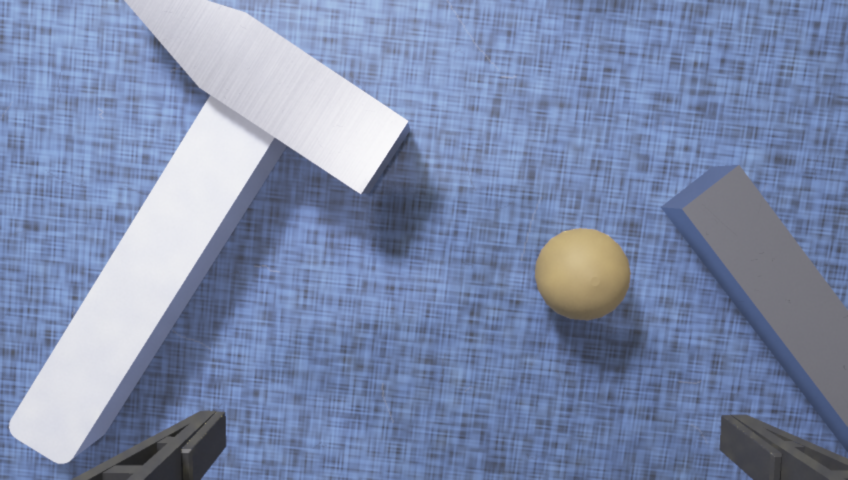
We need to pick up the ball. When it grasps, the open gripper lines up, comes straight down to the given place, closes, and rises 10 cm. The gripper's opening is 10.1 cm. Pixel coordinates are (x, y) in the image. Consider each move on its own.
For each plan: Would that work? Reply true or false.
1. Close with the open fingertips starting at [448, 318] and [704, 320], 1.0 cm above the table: false
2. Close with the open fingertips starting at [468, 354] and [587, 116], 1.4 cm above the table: false
